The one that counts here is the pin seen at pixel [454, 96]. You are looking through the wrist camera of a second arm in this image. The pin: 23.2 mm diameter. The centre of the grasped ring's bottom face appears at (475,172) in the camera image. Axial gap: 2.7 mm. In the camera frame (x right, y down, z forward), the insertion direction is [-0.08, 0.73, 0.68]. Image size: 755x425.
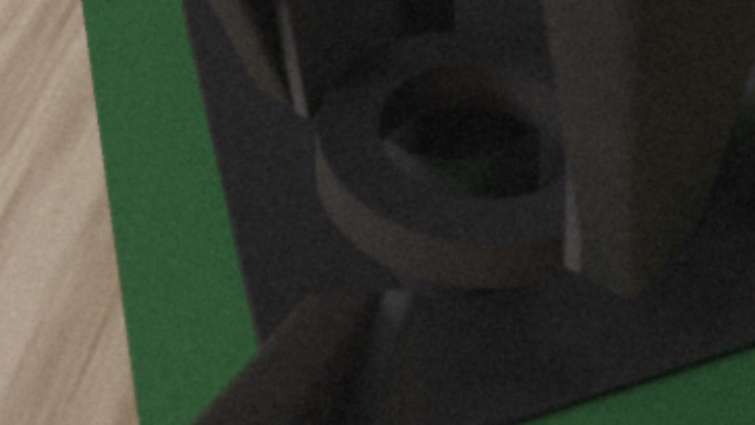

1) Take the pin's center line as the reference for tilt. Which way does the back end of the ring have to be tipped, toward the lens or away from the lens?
Toward the lens
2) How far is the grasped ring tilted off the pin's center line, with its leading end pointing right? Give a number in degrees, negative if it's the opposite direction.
-7
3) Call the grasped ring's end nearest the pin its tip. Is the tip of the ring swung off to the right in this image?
No.
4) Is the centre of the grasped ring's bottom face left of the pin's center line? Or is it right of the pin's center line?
Right
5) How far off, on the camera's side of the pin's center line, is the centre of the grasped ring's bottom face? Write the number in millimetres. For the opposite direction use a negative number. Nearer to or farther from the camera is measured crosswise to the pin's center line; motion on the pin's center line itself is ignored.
+16.3
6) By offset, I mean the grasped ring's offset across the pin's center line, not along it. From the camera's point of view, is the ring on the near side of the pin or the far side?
The near side.
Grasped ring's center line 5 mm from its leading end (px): (479,142)
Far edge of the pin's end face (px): (452,39)
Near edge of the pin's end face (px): (456,159)
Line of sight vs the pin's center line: 46 deg
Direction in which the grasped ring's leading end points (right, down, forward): [-0.19, 0.76, 0.62]
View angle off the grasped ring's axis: 46 deg
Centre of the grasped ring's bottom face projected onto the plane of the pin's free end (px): (475,186)
